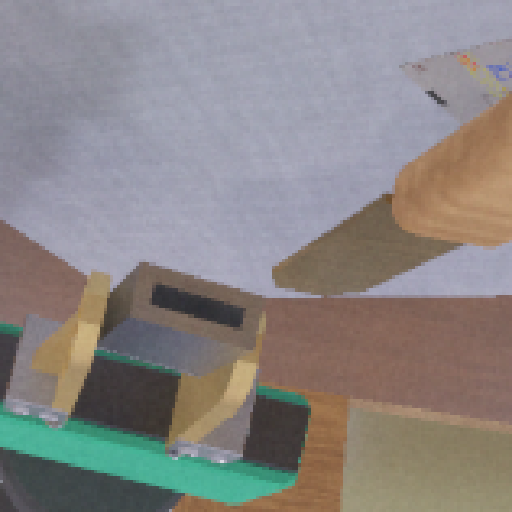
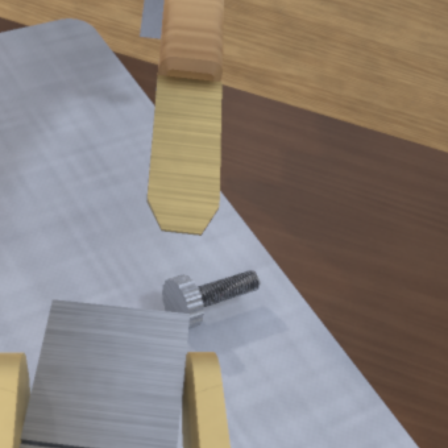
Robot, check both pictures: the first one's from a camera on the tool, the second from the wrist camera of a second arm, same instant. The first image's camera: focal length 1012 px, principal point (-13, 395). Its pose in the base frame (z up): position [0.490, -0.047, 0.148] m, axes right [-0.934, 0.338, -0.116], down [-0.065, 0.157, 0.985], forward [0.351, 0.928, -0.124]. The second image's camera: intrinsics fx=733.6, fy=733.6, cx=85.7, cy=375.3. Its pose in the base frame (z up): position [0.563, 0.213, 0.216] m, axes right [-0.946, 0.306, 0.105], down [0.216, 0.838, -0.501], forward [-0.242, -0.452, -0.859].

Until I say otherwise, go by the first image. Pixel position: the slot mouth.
(198, 306)
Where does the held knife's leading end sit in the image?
(299, 290)
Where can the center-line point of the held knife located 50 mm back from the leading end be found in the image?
(457, 202)
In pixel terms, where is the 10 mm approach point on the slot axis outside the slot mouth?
(216, 293)
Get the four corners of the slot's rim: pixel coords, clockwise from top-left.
(154, 282), (245, 308), (241, 330), (149, 304)
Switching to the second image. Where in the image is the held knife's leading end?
(181, 232)
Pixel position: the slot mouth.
(120, 325)
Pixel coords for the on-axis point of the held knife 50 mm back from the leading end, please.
(189, 73)
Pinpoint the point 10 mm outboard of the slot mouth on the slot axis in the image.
(126, 285)
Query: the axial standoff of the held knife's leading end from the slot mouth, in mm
25.1 mm
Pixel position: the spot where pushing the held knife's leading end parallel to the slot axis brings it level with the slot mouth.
(170, 329)
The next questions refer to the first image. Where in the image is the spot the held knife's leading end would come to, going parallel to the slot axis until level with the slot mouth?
(243, 322)
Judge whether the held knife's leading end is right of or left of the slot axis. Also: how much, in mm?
right, 9.1 mm
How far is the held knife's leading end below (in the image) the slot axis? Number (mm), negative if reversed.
2.8
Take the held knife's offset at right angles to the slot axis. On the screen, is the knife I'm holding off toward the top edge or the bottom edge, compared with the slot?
bottom
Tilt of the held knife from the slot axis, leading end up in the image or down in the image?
up
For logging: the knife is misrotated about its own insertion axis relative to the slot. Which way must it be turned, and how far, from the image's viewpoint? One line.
clockwise 5 degrees
